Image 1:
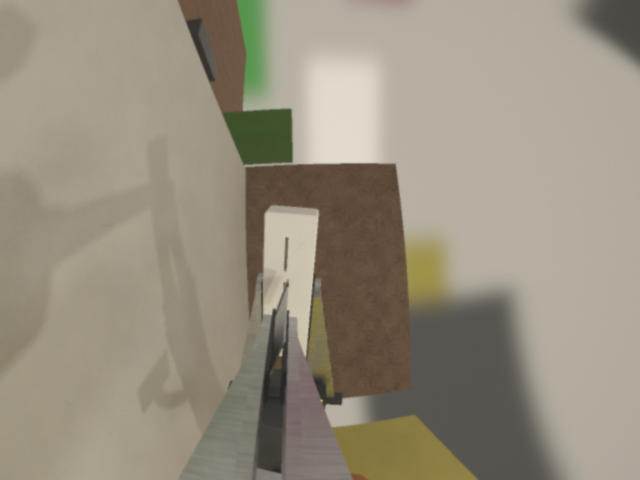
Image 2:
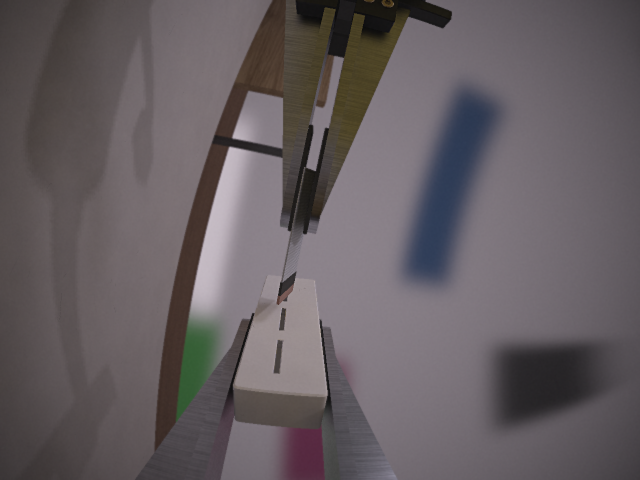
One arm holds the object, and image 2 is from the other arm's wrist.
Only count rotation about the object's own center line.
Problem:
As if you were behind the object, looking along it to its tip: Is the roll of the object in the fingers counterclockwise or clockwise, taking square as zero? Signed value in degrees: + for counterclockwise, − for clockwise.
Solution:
-13
